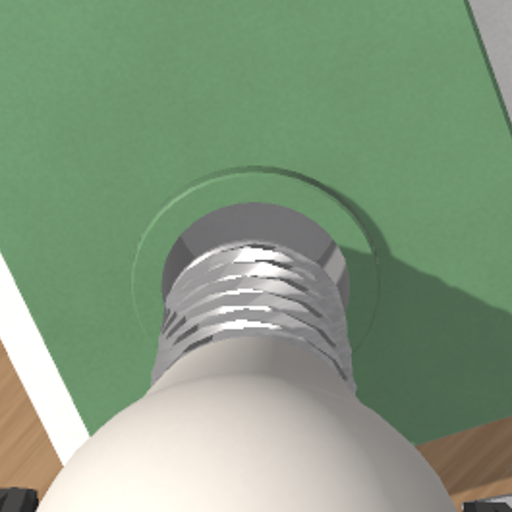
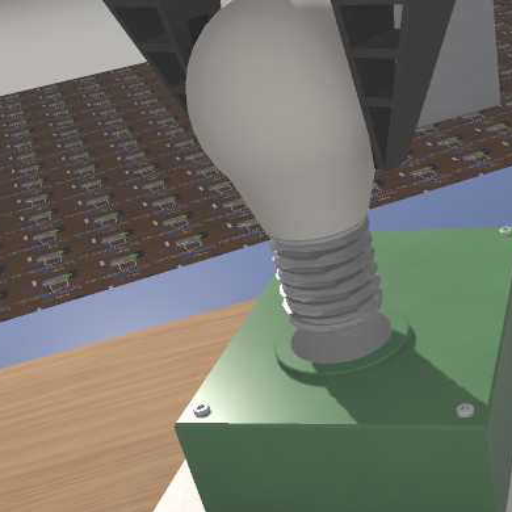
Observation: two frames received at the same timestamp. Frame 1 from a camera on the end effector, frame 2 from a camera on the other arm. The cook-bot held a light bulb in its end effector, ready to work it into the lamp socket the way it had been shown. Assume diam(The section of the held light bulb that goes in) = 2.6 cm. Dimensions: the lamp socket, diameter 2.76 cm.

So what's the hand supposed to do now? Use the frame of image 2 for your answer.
It's lined up and straight, so slide it straight in.
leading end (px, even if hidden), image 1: (254, 317)
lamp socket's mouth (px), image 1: (255, 288)
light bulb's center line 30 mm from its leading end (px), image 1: (251, 454)
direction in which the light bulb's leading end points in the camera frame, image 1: [0.02, -0.27, 0.96]
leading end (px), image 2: (335, 309)
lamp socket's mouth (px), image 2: (341, 334)
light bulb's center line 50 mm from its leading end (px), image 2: (294, 118)
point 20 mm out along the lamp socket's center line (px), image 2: (327, 267)
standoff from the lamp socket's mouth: 7.9 mm
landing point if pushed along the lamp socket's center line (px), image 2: (341, 334)
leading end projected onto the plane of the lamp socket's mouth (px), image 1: (254, 289)
